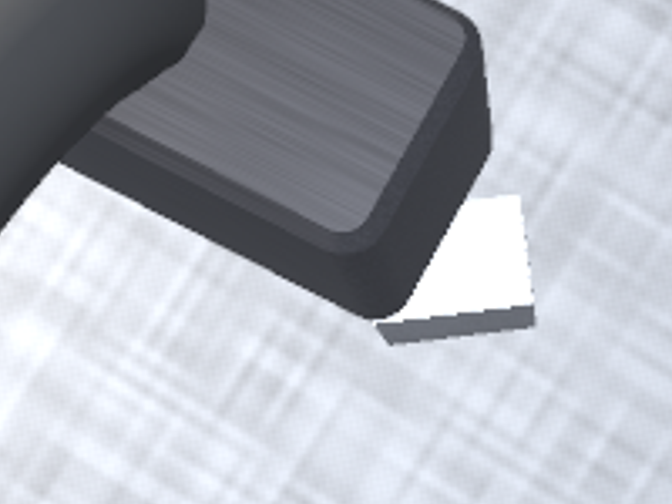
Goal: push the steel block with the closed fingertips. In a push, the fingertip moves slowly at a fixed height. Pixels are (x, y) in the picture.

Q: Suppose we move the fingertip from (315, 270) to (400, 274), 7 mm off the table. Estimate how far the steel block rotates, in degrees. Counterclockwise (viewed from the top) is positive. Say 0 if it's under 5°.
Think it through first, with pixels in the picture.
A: In the picture, it goes mostly right.
The center of mass is at (451, 273). Projected to the push's height, it's at (453, 279).
The push's line passes through the center of mass.
Pushing right, through the center of mass, slides it with almost no turn.
Answer: 0
